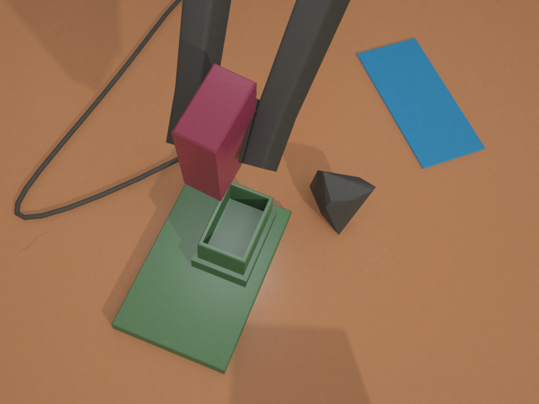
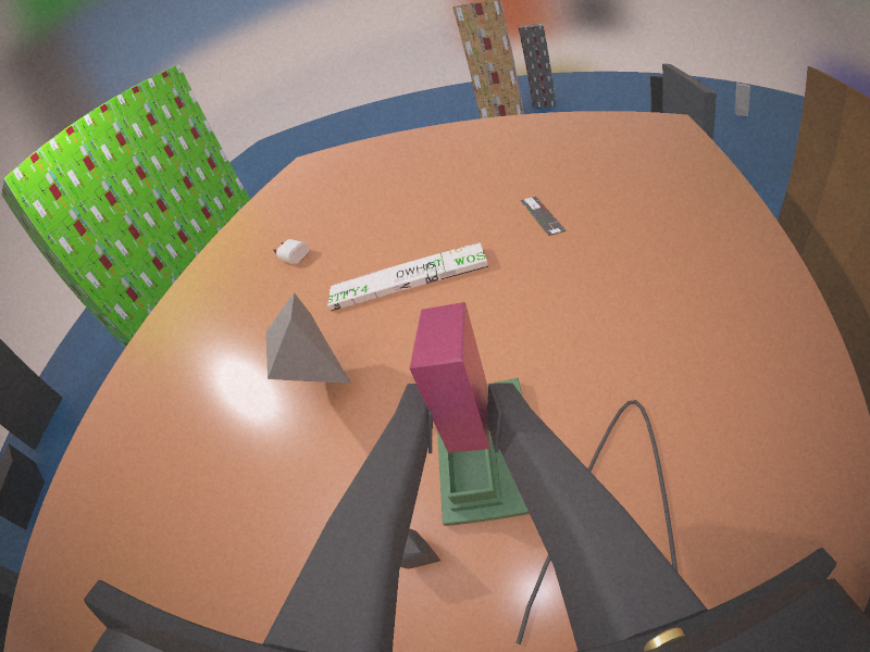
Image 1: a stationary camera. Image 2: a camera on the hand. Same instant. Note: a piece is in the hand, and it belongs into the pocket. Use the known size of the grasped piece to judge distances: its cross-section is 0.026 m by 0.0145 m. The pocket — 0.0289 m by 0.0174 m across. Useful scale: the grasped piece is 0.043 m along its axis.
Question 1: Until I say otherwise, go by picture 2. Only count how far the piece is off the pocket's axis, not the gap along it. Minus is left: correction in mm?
-7.7 mm
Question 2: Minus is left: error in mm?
7.7 mm
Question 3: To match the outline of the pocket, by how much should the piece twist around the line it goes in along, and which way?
Anticlockwise, 5°.
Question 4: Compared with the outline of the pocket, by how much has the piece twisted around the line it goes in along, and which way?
Clockwise, 5°.
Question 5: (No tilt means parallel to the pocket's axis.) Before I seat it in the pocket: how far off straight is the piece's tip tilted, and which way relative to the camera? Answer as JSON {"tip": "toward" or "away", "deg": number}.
{"tip": "toward", "deg": 10}
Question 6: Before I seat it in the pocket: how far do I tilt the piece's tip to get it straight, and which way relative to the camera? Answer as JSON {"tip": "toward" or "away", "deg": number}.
{"tip": "away", "deg": 10}
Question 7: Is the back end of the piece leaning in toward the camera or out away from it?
away
